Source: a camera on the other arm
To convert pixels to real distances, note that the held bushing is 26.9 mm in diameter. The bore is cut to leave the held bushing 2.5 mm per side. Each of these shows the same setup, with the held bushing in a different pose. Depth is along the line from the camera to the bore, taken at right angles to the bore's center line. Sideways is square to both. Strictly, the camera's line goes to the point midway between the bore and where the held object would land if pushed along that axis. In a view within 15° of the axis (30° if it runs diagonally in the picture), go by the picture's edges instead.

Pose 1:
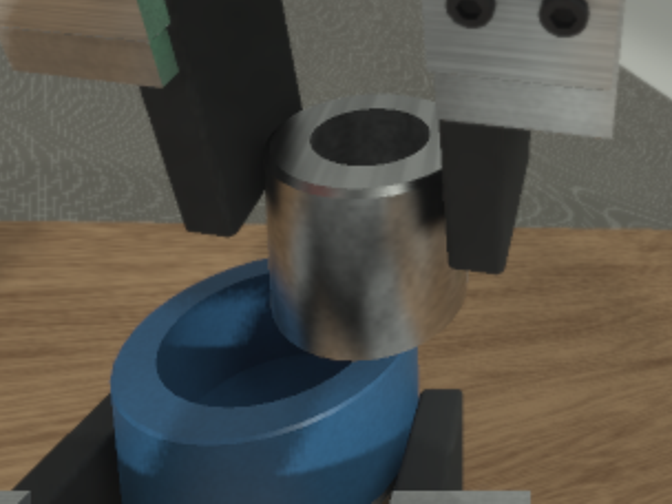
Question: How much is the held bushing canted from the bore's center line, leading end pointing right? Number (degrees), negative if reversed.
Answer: -0.7

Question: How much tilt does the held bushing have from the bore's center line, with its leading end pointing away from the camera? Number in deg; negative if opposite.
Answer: +7.4

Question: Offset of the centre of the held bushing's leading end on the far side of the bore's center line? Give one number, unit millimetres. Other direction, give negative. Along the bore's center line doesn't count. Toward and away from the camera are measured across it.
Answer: -11.4

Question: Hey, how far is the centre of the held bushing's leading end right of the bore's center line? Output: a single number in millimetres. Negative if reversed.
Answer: +14.0
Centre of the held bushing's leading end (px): (372, 284)
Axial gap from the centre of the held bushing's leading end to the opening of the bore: 11.2 mm

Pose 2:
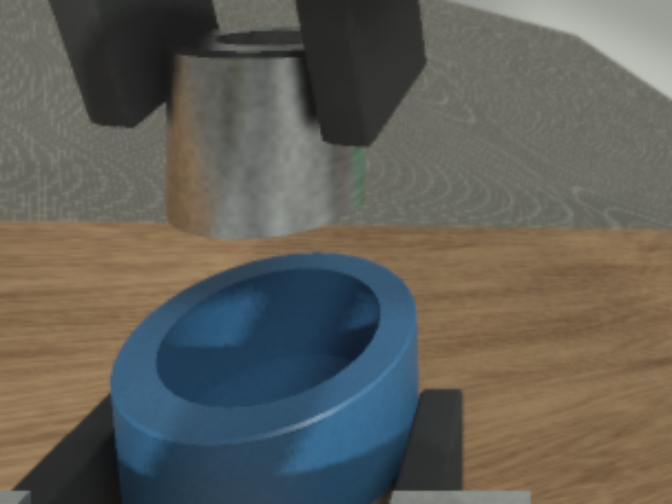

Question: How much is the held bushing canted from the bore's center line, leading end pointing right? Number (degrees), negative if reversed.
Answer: -3.5

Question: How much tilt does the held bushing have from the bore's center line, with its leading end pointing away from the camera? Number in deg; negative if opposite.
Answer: -4.8

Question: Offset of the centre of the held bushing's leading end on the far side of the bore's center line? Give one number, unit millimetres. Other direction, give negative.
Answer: -3.4

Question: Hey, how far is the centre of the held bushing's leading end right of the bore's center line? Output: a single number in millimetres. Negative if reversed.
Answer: +0.6
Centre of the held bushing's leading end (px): (271, 199)
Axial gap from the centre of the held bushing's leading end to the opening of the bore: 22.3 mm

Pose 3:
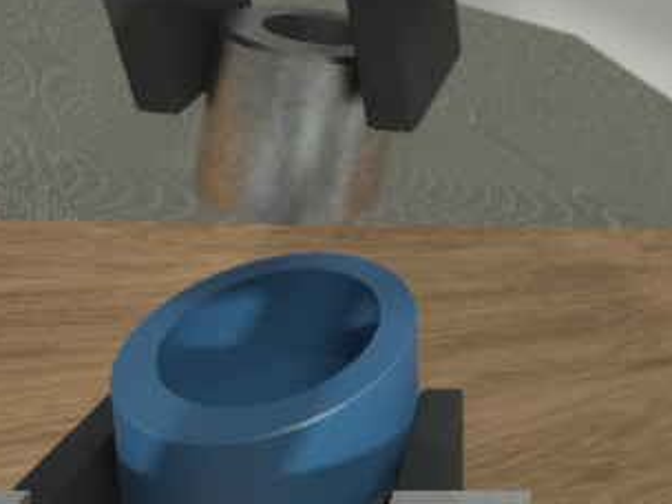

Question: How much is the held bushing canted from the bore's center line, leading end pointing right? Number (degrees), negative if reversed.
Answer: -11.3

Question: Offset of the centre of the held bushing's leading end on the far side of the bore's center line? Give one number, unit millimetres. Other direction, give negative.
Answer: +0.4

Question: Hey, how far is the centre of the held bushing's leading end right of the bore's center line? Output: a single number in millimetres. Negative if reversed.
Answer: +3.7
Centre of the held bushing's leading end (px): (291, 178)
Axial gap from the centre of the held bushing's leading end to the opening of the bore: 23.3 mm

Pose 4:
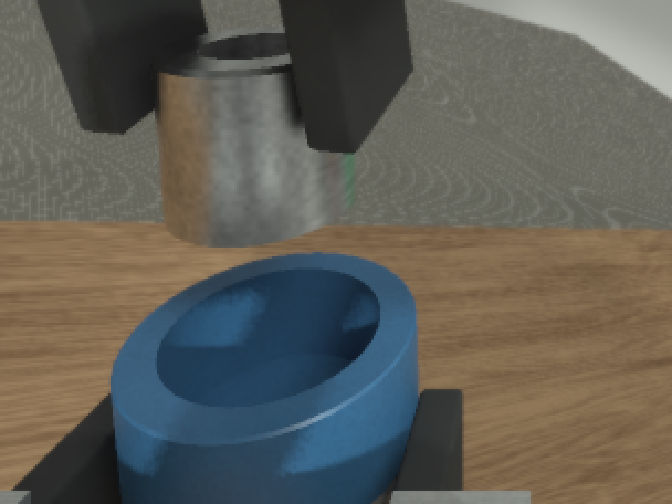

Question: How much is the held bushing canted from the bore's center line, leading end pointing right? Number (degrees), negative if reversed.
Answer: 0.0

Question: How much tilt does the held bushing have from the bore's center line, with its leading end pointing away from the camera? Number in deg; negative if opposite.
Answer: 0.0

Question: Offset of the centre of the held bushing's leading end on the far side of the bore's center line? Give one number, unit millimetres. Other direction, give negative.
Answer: 0.0

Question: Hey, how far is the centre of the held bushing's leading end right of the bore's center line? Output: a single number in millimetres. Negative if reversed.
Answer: 0.0
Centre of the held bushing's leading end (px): (266, 199)
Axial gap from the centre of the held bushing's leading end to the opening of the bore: 20.9 mm

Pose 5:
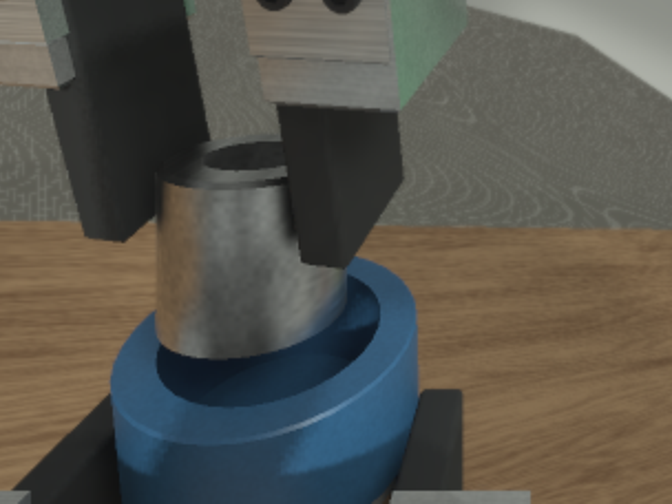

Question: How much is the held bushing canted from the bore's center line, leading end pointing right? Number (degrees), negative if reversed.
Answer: -3.8

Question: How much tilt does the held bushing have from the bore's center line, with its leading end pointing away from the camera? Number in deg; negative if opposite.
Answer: -6.0

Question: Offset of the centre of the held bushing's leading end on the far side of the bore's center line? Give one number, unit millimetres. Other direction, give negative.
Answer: +1.2

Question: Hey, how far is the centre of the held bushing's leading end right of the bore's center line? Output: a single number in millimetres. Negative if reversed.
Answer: -2.4
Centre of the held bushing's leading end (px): (255, 307)
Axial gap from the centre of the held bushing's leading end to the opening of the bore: 3.2 mm

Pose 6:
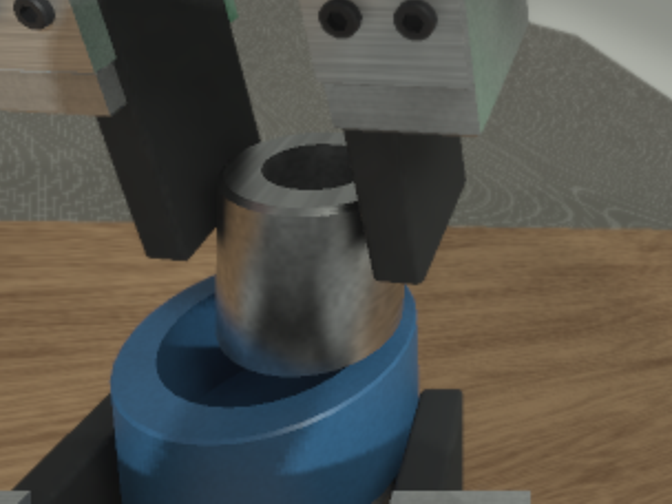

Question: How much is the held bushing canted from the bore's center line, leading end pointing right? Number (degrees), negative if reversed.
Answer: -4.2

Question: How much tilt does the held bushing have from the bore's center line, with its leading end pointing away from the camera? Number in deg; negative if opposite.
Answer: +1.9

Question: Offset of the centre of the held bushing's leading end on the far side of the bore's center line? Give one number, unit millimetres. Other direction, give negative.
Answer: -2.9

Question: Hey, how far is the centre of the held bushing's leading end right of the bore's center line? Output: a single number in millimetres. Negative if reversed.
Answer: +5.6
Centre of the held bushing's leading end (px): (313, 311)
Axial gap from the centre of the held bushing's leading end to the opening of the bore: 3.2 mm
